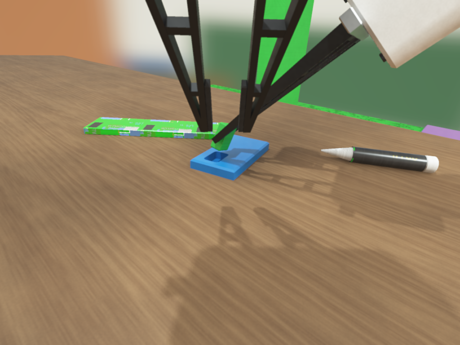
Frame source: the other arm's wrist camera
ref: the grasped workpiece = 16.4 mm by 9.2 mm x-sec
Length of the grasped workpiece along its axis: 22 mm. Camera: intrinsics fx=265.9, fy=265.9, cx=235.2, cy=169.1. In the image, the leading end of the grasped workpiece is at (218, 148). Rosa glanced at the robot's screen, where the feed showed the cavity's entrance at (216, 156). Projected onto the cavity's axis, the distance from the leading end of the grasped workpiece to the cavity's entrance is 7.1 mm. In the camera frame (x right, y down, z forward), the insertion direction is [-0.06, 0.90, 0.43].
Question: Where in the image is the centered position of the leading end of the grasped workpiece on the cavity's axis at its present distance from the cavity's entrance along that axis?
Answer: (216, 148)

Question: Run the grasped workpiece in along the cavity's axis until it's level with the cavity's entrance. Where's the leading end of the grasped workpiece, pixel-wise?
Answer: (218, 156)

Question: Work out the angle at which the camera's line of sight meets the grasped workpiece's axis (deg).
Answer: 78°

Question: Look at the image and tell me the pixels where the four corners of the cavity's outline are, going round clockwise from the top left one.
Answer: (202, 158), (215, 150), (229, 154), (217, 162)

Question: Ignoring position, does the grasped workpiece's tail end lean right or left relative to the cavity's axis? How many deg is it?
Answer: right, 20°

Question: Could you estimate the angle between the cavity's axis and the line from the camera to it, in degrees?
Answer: 67°

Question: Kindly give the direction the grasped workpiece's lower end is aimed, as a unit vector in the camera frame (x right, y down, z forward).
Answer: [-0.39, 0.88, 0.26]

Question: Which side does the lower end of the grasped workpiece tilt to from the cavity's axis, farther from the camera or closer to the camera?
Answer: closer

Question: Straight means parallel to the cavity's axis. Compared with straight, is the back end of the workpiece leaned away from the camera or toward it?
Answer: Away from the camera
